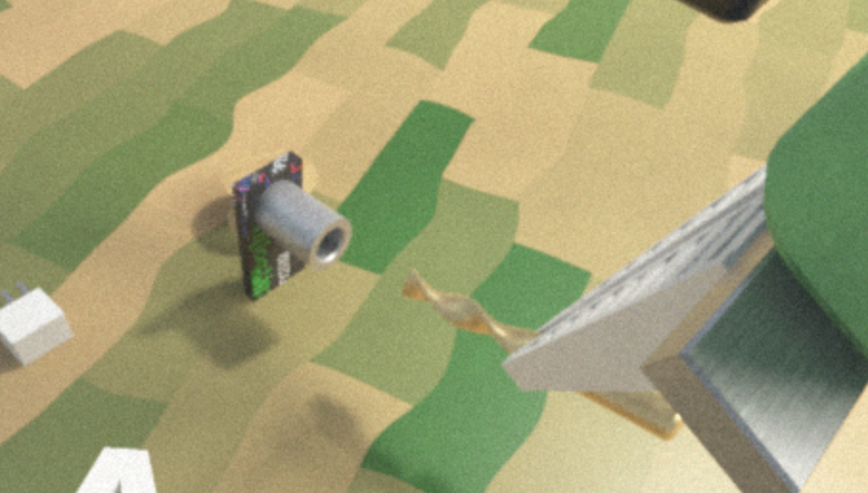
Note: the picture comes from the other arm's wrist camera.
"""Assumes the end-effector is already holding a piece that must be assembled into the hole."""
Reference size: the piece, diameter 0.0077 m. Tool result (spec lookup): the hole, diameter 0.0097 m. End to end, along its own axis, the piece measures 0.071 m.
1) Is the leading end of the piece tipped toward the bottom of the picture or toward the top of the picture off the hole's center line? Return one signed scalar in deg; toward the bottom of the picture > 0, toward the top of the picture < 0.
6
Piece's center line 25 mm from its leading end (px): (488, 325)
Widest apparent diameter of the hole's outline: 36 px
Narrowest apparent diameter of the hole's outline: 18 px
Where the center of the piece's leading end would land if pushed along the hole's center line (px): (341, 236)

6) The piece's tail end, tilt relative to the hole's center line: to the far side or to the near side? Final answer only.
Near side

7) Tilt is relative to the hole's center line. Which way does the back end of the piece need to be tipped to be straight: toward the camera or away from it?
The back end needs to be tipped away from the camera.
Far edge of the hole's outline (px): (338, 250)
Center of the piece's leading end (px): (408, 282)

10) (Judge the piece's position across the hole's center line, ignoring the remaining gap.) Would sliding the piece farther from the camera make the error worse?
Yes

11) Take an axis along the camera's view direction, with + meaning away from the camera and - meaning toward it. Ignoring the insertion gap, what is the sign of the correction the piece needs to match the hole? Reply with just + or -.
-
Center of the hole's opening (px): (331, 245)
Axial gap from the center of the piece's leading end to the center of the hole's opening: 2.43 cm
